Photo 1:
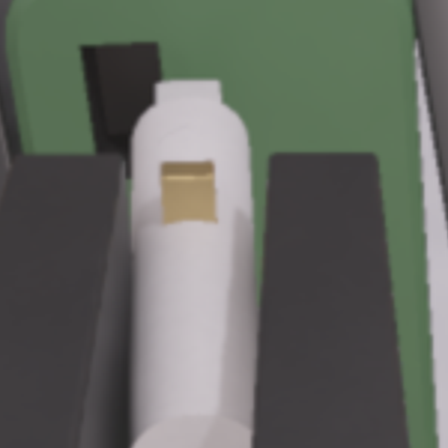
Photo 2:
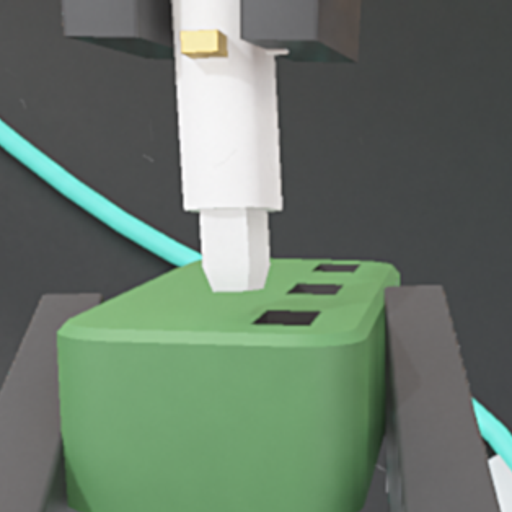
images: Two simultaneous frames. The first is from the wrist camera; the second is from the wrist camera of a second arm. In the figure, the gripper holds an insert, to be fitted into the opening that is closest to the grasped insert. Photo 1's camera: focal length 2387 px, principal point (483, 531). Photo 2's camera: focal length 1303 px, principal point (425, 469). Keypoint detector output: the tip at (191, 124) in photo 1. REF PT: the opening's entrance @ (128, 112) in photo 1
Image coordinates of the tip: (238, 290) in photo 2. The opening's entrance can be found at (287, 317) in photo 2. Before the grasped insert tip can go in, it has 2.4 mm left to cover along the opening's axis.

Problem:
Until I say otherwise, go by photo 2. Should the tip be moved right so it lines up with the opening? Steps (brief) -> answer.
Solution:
Tip at (238, 290), opening at (287, 317)
Gap along the axis ≈ 2.4 mm
Pushed straight in, it lands at (239, 316)
Its miss has a component of 48.3 px left
Scale that way ≈ 11.2 px/mm
Offset = 48.3 / 11.2 = 4.3 mm
Answer: yes
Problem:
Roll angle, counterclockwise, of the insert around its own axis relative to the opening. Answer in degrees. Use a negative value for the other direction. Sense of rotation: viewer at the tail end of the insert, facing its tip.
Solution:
-3
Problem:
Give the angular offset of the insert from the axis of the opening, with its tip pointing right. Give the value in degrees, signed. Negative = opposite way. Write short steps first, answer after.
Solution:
Tip at (238, 290)
20 mm back along its center line: (226, 58)
If it were straight, that would be at (236, 56)
The difference has a component of 10.2 px left
At about 11.7 px/mm, that's 10.2 / 11.7 = 0.9 mm
Its tail end leans asin(0.9 / 20) = 3° that way, so its tip points right
Answer: 3
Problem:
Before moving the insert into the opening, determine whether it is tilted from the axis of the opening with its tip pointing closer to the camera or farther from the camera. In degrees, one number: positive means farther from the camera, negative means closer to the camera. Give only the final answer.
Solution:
-6
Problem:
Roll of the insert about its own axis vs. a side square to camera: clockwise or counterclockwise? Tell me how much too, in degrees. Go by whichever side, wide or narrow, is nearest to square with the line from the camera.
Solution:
13° clockwise
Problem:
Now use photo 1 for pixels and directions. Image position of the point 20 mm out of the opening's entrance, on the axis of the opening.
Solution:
(101, 259)
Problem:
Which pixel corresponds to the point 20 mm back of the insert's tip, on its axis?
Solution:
(196, 300)
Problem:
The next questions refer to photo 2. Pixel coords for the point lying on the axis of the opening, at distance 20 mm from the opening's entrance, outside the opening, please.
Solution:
(286, 85)
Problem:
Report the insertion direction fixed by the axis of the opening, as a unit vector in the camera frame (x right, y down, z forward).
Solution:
[-0.02, 0.97, 0.25]
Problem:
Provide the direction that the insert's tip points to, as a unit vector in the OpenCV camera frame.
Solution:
[0.03, 0.99, 0.16]
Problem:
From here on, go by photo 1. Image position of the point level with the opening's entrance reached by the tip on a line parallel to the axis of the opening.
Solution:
(193, 108)
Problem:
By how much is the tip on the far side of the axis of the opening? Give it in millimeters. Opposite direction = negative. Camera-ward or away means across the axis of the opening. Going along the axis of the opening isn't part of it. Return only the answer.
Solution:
-1.1
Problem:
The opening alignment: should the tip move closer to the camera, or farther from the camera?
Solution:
farther
